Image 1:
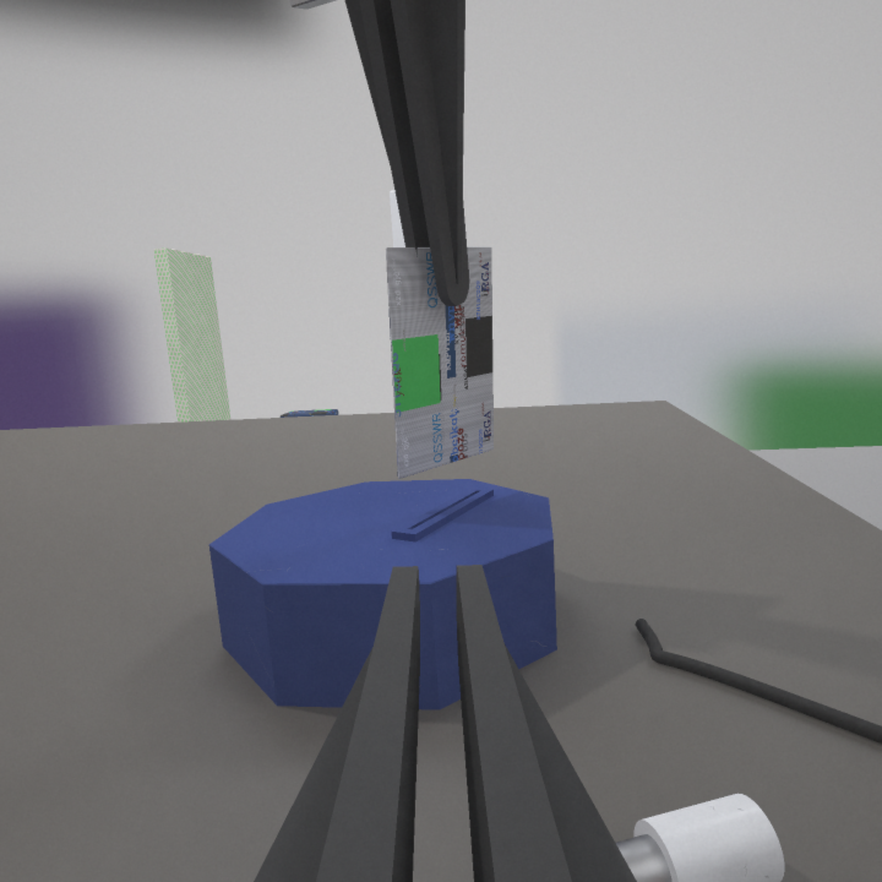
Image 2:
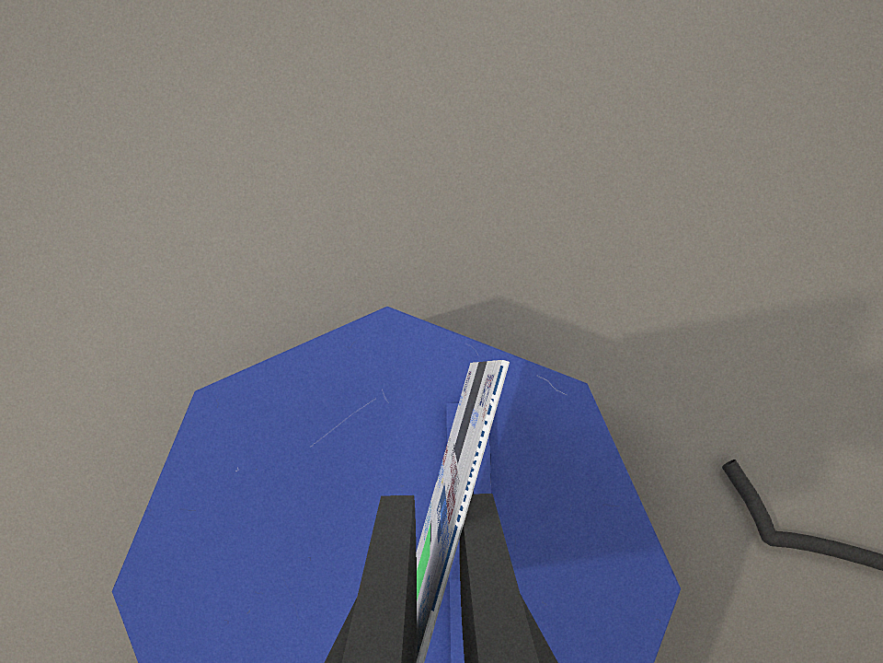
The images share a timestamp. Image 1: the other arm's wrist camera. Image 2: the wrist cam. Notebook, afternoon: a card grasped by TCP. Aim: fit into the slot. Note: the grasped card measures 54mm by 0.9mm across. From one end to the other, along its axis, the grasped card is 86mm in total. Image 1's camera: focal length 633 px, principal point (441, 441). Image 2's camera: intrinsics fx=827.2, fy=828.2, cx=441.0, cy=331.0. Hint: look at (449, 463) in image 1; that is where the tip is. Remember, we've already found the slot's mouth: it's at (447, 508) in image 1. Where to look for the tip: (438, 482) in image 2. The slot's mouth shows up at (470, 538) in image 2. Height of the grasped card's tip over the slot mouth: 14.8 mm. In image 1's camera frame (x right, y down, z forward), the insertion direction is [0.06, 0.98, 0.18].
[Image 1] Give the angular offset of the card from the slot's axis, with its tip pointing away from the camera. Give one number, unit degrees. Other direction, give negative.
5
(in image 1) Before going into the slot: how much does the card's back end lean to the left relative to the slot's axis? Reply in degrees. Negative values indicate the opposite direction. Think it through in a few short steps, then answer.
Tip at (449, 463)
50 mm back along its center line: (445, 342)
If it were straight, that would be at (441, 341)
The difference has a component of 3.8 px to the right
At about 2.51 px/mm, that's 3.8 / 2.51 = 1.5 mm
Its back end leans asin(1.5 / 50) = 2° that way, so its tip points to the left
Final answer: -2
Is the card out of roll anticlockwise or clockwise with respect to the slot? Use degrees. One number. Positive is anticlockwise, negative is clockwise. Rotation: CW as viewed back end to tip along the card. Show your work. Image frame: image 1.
Across its tip, its midline runs from (401, 478) to (491, 450)
Matched to the slot, that would run from (416, 481) to (477, 447)
So it's rolled about 17° clockwise
Final answer: -17
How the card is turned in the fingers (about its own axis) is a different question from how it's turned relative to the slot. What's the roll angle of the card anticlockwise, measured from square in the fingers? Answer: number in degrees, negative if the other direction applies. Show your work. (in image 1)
Across its tip, its midline runs from (401, 478) to (491, 450)
Square in the fingers, that would run from (416, 481) to (477, 447)
So it's rolled about 17° clockwise
Final answer: -17
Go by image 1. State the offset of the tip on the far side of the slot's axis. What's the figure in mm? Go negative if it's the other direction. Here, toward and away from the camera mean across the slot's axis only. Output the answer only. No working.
15.5
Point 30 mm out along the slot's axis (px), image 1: (442, 433)
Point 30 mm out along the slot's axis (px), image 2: (466, 560)
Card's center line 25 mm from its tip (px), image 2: (438, 500)
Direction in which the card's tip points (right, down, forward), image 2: [-0.01, 0.04, 1.00]
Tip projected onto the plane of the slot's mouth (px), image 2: (442, 477)
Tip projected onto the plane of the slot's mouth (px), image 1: (451, 497)
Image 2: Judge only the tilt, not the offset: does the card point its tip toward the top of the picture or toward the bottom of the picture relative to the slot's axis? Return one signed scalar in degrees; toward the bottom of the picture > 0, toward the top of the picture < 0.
-3
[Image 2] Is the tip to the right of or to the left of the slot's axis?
Left
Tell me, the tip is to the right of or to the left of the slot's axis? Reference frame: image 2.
Left
